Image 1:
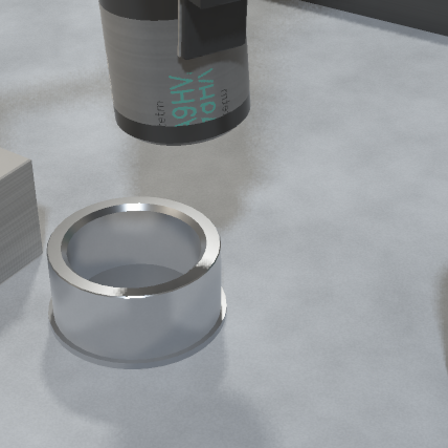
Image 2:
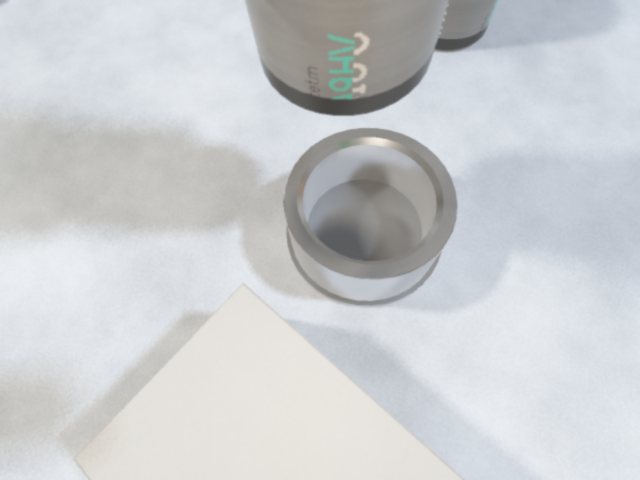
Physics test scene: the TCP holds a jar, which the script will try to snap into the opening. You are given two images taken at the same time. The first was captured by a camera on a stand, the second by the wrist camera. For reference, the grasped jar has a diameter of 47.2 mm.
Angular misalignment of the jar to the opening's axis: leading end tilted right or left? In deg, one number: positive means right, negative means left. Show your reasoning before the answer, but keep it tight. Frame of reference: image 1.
Leading end at (183, 114)
30 mm back along its center line: (175, 33)
If it were straight, that would be at (181, 34)
The difference has a component of 6.0 px left
At about 3.01 px/mm, that's 6.0 / 3.01 = 2.0 mm
Its back end leans asin(2.0 / 30) = 4° that way, so its leading end points right
Answer: 4

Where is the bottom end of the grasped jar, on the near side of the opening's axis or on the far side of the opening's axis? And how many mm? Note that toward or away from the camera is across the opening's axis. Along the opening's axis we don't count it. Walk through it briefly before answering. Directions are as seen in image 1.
Image 1: leading end at (183, 114), opening at (133, 243)
Image 2: leading end at (345, 50), opening at (369, 196)
Let g be the gap along the axis, d the offset away from image 1's camera, and s the offset to the right in image 1
s ≈ 19.6 mm
In image 1 it looks 43.6 mm out along the axis: 0.82 g + 0.58 d - 0.02 s = 43.6
In image 2 it looks -13.4 mm across the axis (right is positive): -0.99 d - 0.16 s = -13.4
Solving: g = 46.3 mm, d = 10.4 mm
Answer: Far side, 10.4 mm
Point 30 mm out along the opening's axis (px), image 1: (129, 173)
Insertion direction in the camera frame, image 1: [0.02, 0.79, 0.61]
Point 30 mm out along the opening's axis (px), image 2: (378, 145)
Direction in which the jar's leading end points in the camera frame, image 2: [0.06, 0.34, 0.94]
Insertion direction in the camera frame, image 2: [0.04, 0.40, 0.92]
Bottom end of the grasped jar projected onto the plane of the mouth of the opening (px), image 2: (341, 151)
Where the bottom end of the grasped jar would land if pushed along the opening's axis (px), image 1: (186, 225)

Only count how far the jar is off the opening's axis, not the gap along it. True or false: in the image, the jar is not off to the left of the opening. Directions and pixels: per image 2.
False
